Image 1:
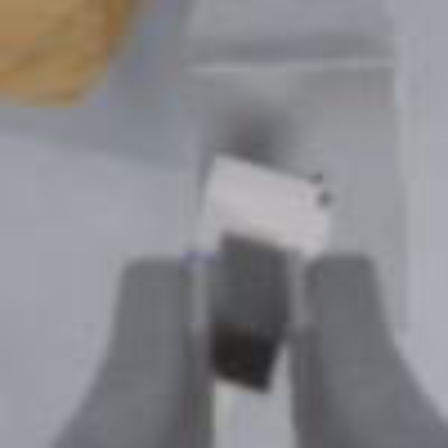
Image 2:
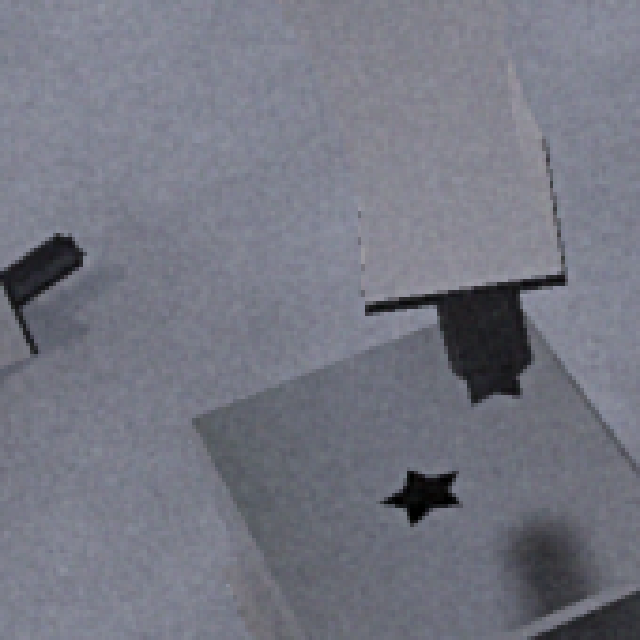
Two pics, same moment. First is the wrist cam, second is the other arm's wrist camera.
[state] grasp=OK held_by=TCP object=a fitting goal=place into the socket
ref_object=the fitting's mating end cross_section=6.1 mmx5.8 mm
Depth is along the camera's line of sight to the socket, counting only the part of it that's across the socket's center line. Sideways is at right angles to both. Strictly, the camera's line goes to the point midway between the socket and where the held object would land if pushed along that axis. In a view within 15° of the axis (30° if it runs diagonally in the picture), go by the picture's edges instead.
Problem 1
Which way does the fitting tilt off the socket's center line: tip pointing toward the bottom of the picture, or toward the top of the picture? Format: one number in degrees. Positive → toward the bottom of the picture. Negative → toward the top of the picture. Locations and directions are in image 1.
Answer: 7
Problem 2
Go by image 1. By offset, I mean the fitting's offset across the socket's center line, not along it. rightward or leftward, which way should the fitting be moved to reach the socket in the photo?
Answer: rightward
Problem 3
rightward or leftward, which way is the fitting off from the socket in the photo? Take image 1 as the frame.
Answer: leftward
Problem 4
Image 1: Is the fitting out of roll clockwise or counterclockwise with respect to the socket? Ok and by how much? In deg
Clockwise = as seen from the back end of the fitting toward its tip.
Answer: clockwise, 18 degrees
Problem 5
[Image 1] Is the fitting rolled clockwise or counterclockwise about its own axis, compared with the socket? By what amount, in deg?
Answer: clockwise, 18 degrees
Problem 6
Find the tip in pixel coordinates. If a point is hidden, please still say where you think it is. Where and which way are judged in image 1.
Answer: [252, 208]
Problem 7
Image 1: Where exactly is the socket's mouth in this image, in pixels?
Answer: [307, 193]
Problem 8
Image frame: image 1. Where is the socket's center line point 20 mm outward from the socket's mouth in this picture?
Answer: [313, 233]
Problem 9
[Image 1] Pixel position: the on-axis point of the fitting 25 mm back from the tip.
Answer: [252, 239]
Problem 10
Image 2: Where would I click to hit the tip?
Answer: [494, 378]
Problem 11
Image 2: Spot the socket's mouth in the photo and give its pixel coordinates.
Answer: [424, 494]
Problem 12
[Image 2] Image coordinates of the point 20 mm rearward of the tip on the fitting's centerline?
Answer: [448, 177]
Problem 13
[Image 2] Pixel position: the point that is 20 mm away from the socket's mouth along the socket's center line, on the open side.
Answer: [360, 291]
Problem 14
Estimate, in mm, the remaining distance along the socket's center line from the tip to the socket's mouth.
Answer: 8.4 mm
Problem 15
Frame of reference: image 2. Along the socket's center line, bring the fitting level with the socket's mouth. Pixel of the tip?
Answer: [516, 459]
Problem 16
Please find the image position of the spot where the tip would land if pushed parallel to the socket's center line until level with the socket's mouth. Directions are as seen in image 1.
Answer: [252, 192]
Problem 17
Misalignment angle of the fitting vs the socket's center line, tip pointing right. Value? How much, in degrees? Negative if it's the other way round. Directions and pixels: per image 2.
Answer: -1
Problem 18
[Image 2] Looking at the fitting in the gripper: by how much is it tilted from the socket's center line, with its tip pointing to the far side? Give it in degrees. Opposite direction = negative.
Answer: 7
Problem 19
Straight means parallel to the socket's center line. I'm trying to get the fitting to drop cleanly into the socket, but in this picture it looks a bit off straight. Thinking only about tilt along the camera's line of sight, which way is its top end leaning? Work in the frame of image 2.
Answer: Toward the camera
